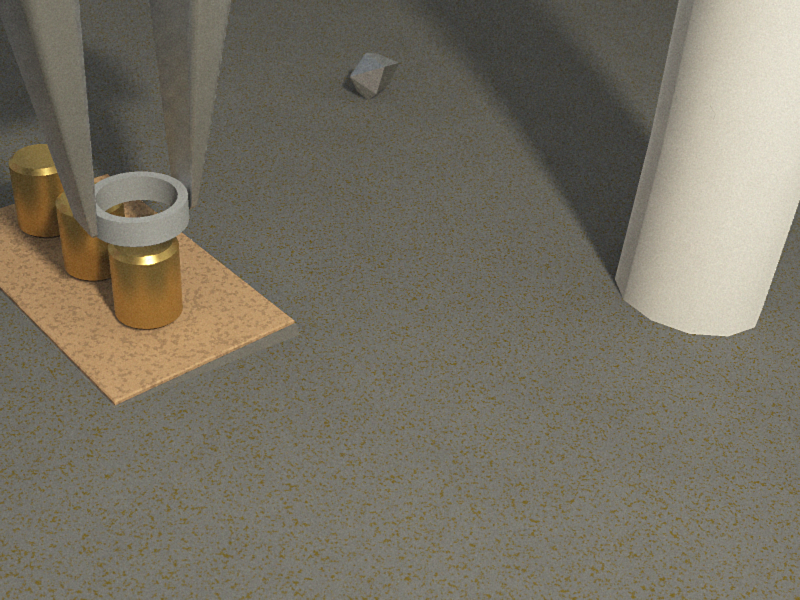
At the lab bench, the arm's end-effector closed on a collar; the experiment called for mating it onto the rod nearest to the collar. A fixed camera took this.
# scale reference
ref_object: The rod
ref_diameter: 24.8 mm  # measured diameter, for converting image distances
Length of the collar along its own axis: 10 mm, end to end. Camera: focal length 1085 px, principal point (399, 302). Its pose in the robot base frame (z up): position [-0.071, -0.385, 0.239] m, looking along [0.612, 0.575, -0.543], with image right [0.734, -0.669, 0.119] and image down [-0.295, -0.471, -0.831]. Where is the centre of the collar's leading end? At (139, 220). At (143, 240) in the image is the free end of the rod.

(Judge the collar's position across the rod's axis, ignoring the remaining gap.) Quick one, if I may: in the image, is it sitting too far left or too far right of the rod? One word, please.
left
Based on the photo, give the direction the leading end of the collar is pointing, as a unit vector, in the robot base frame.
[0.08, 0.00, -1.00]
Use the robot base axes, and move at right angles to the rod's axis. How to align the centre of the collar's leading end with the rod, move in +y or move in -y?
-y
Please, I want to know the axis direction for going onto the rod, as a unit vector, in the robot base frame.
[0.07, 0.00, -1.00]
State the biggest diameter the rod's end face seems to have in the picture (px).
59 px
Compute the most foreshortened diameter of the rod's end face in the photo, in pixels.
31 px
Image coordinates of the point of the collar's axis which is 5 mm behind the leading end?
(138, 208)
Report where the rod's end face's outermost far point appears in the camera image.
(141, 225)
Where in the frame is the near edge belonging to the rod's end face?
(144, 256)
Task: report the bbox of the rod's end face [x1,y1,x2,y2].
[113, 225, 172, 256]
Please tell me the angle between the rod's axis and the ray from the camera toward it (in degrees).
57 degrees
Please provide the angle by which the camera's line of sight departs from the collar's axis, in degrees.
58 degrees
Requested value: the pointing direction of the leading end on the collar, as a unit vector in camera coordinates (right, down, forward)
[-0.06, 0.80, 0.59]
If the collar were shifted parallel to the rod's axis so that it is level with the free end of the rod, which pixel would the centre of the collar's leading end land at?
(141, 239)
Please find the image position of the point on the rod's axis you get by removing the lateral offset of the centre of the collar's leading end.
(141, 221)
